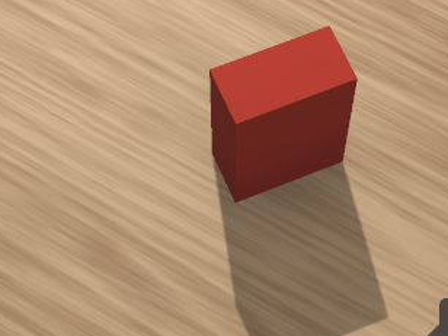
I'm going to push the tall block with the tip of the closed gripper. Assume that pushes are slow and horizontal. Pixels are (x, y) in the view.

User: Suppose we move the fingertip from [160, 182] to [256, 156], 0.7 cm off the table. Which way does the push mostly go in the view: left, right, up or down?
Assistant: right

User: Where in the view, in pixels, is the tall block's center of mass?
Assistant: [280, 118]

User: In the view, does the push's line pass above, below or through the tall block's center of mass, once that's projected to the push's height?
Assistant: Through it

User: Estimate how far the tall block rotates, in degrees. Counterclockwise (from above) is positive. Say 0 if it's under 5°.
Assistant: 0
